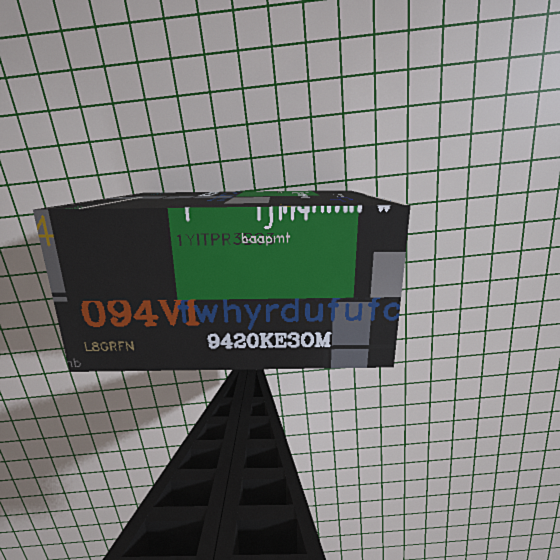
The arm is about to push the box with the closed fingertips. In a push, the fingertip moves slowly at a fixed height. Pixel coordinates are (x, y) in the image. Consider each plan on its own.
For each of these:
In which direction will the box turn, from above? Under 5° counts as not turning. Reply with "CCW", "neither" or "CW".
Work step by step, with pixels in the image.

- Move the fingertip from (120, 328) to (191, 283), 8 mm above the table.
Center of mass: (241, 260)
Looking along the push, its line passes 1 mm right of the center of mass.
The fingertip meets that side 57° from head-on, so it slides along it, and the force ends up left of the center of mass.
That turns it clockwise.
Answer: CW

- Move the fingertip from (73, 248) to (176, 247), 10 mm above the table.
Center of mass: (241, 260)
Looking along the push, its line passes 1 mm left of the center of mass.
That leaves almost no lever to turn it.
Answer: neither

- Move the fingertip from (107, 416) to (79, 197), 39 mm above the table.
Center of mass: (241, 260)
Looking along the push, its line passes 34 mm left of the center of mass.
Pushing on the left turns it clockwise.
Answer: CW

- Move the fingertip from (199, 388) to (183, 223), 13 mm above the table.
Center of mass: (241, 260)
Looking along the push, its line passes 18 mm left of the center of mass.
Pushing on the left turns it clockwise.
Answer: CW
